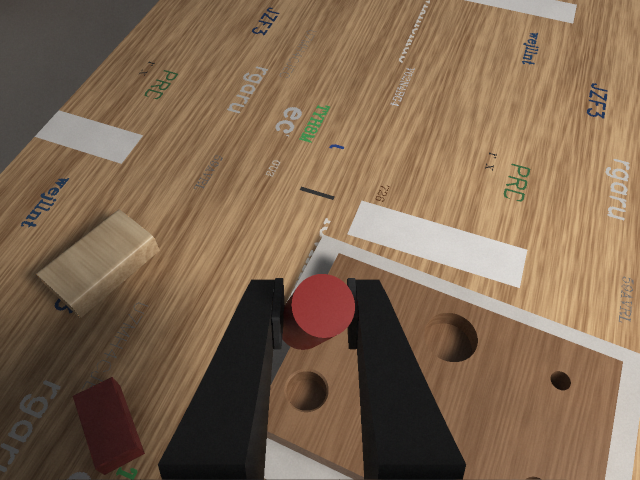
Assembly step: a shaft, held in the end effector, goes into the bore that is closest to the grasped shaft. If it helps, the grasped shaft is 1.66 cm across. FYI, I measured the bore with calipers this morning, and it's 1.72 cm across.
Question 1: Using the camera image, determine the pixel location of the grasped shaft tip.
(302, 323)

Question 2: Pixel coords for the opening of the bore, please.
(306, 389)

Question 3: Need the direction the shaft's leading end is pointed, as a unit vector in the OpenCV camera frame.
[-0.17, 0.27, 0.95]

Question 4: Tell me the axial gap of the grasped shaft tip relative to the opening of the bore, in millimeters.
66.2 mm

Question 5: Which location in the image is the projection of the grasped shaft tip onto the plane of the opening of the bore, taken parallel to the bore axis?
(306, 389)

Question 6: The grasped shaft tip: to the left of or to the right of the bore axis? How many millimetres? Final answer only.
0.0 mm

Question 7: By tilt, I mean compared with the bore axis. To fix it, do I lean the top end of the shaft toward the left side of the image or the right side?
Left side

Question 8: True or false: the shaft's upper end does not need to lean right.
true

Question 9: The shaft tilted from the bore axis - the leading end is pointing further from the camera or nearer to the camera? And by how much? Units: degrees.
Further, 18 degrees

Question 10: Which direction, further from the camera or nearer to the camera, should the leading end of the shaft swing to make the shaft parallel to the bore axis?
Nearer

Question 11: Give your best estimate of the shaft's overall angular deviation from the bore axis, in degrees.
20 degrees
